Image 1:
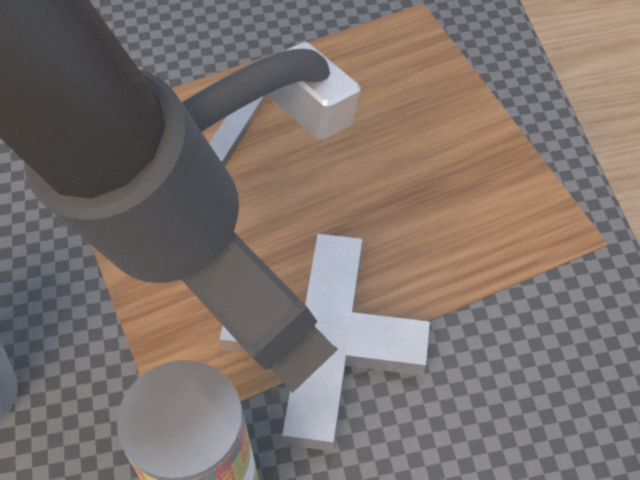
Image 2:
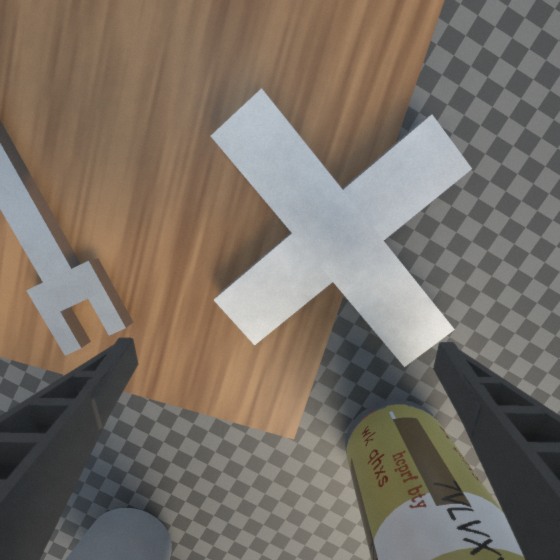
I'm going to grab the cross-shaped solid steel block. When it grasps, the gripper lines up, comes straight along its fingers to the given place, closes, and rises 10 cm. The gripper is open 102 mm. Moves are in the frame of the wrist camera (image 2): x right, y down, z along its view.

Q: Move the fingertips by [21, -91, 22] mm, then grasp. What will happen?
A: The fingers miss it, and close on air.

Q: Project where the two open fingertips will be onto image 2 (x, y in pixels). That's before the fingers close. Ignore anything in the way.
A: [211, 114] and [465, 116]

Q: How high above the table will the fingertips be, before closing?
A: 22 mm
